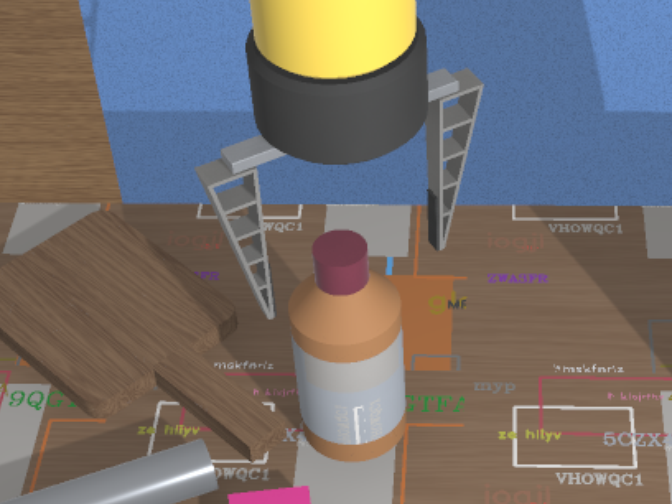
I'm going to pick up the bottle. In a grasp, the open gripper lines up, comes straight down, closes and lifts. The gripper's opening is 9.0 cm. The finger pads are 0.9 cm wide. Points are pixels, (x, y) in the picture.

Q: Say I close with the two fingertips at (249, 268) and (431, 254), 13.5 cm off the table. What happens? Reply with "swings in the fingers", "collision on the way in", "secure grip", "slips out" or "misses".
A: misses
